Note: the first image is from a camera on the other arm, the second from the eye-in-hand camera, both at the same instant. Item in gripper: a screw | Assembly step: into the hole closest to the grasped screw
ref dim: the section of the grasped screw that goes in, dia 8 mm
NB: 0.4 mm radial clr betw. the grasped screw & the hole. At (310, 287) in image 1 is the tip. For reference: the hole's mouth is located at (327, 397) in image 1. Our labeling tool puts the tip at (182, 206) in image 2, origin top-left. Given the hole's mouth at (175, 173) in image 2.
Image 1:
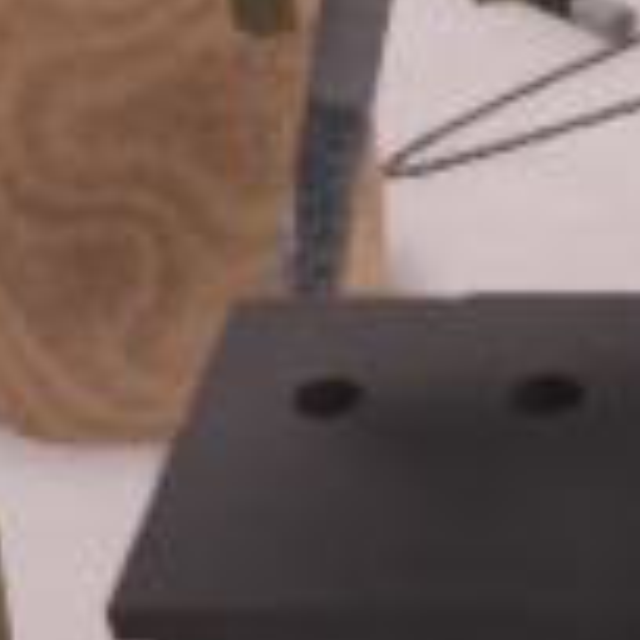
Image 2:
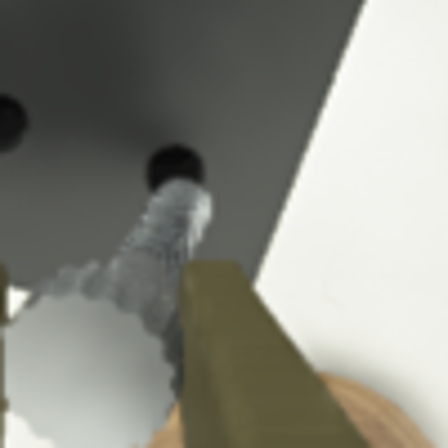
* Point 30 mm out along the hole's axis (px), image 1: (292, 169)
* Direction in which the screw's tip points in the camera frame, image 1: [-0.21, 0.79, 0.57]
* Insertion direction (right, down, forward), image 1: [0.06, 0.76, 0.64]
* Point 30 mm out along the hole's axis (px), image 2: (189, 256)
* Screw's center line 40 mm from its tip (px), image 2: (103, 344)
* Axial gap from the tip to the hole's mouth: 15.5 mm
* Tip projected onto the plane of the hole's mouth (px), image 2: (175, 167)
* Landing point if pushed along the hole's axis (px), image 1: (327, 401)
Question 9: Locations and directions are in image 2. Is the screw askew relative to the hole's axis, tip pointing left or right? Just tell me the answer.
Right
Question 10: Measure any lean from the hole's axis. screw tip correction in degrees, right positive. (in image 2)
-16
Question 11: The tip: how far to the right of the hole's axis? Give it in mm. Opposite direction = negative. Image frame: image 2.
0.2
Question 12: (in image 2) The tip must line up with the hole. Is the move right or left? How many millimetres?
Left, 0.2 mm
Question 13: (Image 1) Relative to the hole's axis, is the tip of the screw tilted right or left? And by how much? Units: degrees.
Left, 16 degrees
